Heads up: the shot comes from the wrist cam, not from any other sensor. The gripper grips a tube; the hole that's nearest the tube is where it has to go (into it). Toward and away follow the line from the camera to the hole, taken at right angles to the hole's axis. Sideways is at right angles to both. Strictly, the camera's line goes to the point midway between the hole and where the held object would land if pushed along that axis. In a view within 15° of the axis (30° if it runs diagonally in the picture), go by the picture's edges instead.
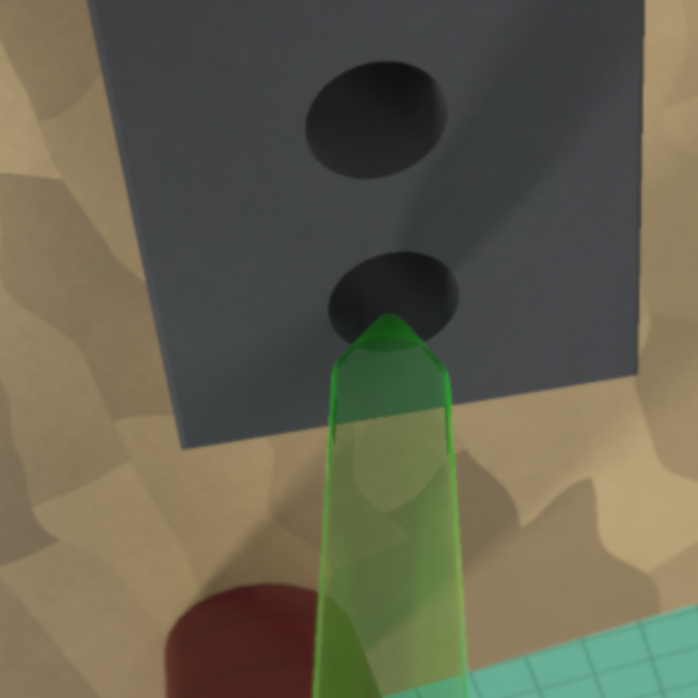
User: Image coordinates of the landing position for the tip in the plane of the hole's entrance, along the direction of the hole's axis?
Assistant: (388, 321)
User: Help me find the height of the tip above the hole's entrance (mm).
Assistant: 0 mm
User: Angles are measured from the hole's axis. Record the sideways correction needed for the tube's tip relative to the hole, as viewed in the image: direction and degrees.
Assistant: Left, 12°
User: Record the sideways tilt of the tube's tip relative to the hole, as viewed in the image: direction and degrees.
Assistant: Right, 12°
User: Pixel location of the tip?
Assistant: (390, 324)
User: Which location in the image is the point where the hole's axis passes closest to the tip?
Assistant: (394, 306)
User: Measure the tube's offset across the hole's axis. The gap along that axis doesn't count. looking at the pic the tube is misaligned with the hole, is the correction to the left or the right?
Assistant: to the right
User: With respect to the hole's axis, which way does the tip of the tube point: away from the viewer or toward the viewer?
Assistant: away
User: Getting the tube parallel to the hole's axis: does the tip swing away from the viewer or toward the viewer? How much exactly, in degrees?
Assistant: toward, 11°
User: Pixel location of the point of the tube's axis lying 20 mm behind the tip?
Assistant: (390, 476)
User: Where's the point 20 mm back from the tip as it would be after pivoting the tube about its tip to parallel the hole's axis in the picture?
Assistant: (458, 499)
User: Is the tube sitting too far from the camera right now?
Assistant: Yes
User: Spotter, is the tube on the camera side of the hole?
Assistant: No
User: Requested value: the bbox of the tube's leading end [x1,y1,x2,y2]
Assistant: [376, 313, 404, 335]
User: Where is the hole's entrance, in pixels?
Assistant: (393, 303)
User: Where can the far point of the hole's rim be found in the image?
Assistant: (411, 347)
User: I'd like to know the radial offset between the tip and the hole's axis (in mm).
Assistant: 2 mm
